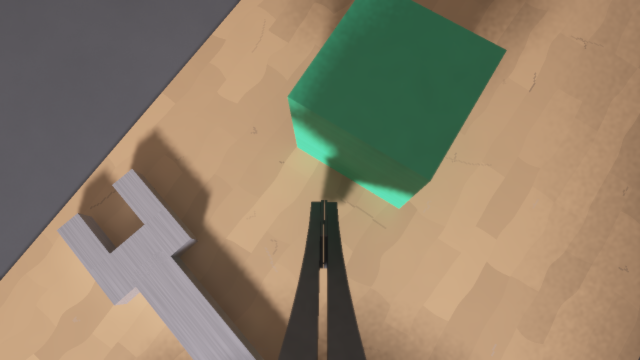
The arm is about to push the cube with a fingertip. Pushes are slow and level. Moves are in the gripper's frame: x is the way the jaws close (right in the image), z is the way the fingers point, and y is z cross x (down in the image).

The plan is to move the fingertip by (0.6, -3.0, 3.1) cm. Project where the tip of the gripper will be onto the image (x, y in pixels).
(336, 124)

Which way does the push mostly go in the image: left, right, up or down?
up

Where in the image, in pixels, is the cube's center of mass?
(386, 106)

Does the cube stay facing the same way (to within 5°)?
No

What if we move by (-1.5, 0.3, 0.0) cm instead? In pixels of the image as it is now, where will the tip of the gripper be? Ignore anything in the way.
(290, 219)

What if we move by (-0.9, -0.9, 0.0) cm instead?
(302, 199)

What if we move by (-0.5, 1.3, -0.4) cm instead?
(313, 244)

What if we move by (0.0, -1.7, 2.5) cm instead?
(325, 155)
